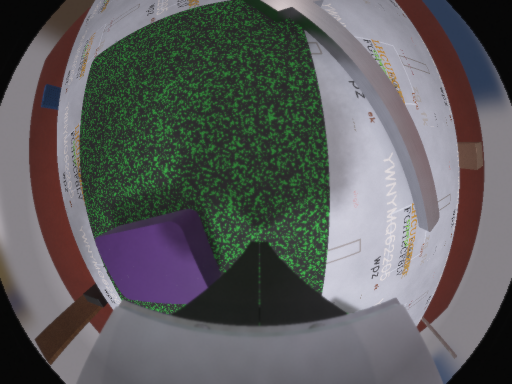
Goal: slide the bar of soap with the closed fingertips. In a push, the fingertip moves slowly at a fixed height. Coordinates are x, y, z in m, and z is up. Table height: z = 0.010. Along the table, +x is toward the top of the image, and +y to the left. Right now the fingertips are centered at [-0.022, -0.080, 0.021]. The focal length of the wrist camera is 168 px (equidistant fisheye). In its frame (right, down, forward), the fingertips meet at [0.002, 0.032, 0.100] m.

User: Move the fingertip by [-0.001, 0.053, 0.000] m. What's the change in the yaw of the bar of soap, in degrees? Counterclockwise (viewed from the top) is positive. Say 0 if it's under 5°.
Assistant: 9

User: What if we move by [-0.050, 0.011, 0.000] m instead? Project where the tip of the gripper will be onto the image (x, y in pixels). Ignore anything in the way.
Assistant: [243, 300]

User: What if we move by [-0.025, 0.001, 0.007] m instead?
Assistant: [257, 282]

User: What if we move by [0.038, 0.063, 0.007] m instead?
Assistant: [153, 183]

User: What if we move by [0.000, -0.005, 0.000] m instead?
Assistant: [267, 243]
